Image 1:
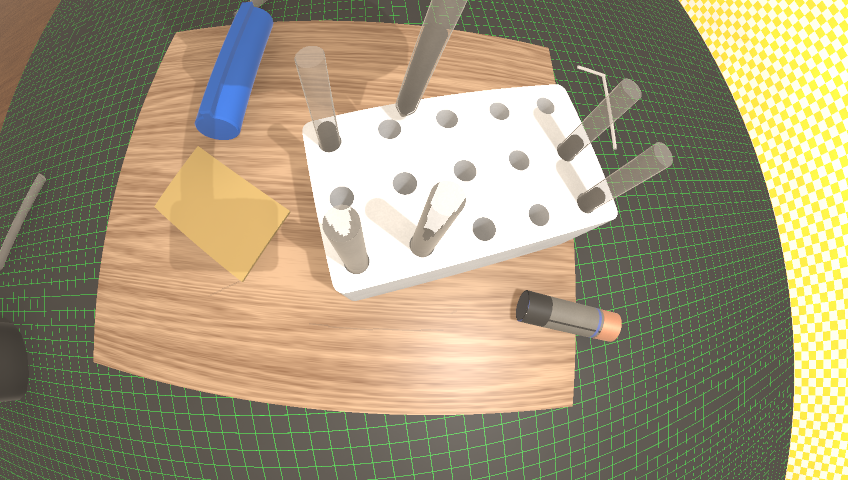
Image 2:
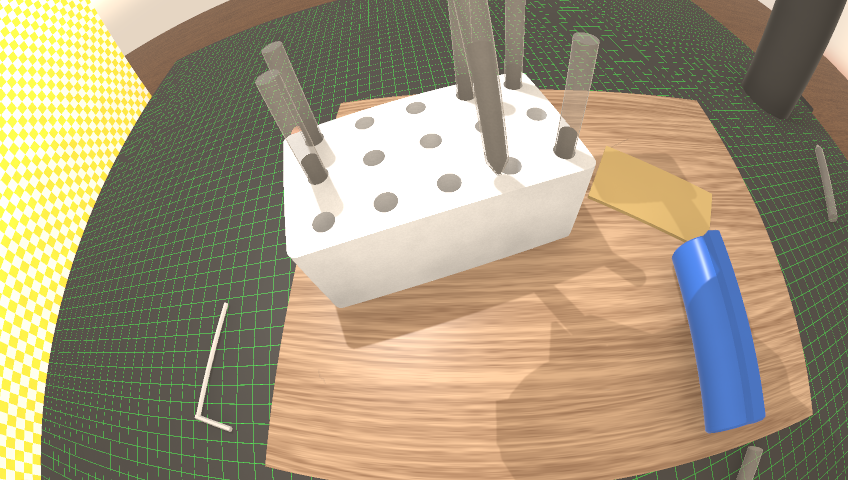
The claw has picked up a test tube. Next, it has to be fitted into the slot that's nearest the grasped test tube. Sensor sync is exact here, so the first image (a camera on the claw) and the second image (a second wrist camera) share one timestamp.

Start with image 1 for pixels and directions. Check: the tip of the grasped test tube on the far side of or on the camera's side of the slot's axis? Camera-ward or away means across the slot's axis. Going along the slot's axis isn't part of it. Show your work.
Image 1: tip at (402, 114), slot at (389, 129)
Image 2: tip at (498, 173), slot at (509, 165)
Let g be the gap along the axis, d the offset away from image 1's camera, and s the offset to the right in image 1
s ≈ 5.3 mm
In image 1 it looks 6.8 mm out along the axis: 0.51 g + 0.86 d - 0.03 s = 6.8
In image 2 it looks -3.8 mm out along the axis: 0.68 g - 0.72 d - 0.12 s = -3.8
Solving: g = 2.4 mm, d = 6.7 mm
Answer: far side
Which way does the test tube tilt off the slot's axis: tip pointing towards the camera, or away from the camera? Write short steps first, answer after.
If it were straight, the test tube would be seen about 33° from end-on
It's seen about 31° from end-on
Its top leans 33 - 31 = 2° towards the camera, so its tip points away from the camera
Answer: away
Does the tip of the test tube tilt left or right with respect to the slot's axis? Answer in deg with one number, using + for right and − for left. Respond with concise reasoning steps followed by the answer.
Tip at (402, 114)
50 mm back along its center line: (430, 45)
If it were straight, that would be at (413, 36)
The difference has a component of 17.8 px right
At about 3.03 px/mm, that's 17.8 / 3.03 = 5.9 mm
Its top leans asin(5.9 / 50) = 7° that way, so its tip points left
Answer: -7
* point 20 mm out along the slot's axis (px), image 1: (391, 104)
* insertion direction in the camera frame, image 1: [-0.12, 0.22, 0.97]
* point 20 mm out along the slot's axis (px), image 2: (512, 130)
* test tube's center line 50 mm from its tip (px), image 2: (482, 66)
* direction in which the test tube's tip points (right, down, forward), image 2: [0.24, 0.55, 0.80]
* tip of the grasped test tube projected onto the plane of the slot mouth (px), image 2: (498, 177)
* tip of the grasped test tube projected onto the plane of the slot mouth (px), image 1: (402, 117)
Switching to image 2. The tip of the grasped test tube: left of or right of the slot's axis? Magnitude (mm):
left, 4.3 mm
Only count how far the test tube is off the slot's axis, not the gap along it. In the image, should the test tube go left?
No
